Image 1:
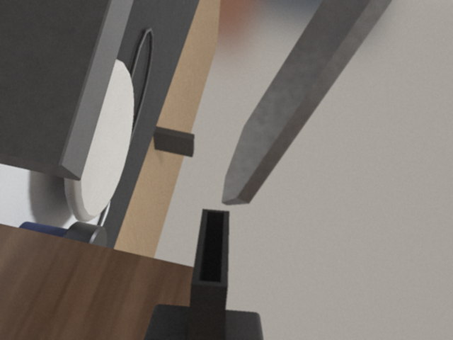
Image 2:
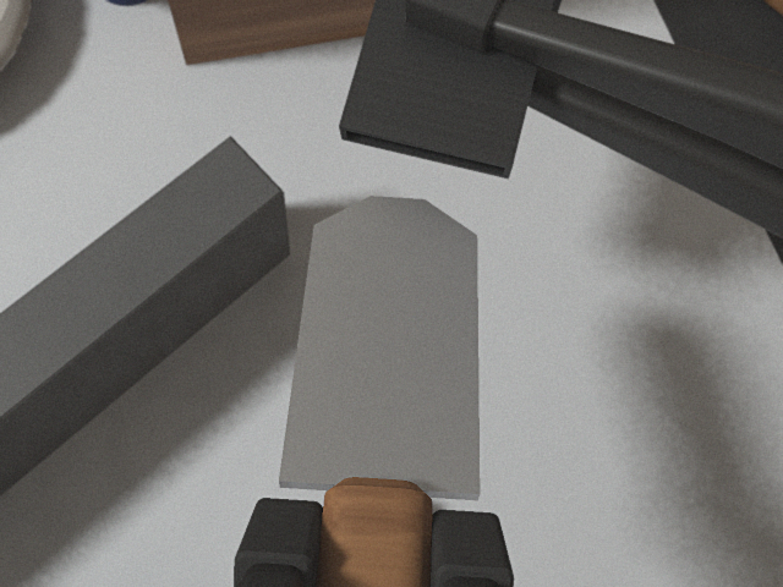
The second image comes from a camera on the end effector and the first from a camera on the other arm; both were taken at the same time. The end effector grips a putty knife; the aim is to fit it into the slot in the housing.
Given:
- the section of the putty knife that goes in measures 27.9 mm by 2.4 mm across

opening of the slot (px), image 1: (213, 241)
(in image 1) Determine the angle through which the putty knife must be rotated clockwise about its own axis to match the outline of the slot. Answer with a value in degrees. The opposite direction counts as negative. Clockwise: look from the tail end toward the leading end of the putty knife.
0
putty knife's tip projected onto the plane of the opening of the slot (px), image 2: (412, 146)
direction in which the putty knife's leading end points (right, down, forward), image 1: [-0.47, 0.74, 0.48]
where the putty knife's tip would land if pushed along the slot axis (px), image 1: (221, 237)
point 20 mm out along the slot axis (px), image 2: (396, 256)
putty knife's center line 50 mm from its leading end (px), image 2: (380, 461)
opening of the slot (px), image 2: (424, 153)
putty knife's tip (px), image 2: (397, 199)
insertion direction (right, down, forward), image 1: [-0.08, 0.94, 0.33]
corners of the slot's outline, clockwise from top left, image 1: (207, 211), (224, 212), (221, 282), (198, 280)
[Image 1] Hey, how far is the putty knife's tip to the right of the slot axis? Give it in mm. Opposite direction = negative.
1.6
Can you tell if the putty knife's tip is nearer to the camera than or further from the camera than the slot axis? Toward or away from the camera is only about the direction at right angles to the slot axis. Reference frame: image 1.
further
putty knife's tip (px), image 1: (225, 190)
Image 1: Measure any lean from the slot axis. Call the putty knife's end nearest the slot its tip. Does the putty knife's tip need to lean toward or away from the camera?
It needs to lean toward the camera.
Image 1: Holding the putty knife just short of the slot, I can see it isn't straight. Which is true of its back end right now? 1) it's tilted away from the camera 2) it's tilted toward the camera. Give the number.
2
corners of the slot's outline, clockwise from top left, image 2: (345, 130), (505, 167), (502, 175), (347, 138)
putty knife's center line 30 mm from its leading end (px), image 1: (311, 61)
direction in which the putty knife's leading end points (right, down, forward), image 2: [0.06, -0.82, 0.58]
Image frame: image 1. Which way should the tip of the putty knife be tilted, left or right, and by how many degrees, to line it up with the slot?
Right, 24 degrees
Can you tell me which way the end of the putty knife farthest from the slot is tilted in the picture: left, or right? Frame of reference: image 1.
Right
